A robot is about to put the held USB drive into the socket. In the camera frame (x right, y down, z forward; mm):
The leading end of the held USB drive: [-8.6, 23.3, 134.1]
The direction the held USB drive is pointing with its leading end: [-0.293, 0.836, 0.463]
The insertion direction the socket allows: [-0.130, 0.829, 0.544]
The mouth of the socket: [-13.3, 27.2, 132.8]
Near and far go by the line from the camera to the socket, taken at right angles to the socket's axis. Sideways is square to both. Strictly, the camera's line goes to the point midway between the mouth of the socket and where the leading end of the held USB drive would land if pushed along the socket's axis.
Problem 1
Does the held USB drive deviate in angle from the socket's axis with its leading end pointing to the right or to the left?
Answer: Left
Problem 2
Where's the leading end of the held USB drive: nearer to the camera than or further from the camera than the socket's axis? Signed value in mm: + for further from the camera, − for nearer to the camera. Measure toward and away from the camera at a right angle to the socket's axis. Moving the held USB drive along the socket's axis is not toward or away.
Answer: +3.3
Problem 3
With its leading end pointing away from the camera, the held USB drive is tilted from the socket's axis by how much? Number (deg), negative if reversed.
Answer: -4
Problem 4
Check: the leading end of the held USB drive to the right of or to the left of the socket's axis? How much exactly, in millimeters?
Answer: 4.2 mm right
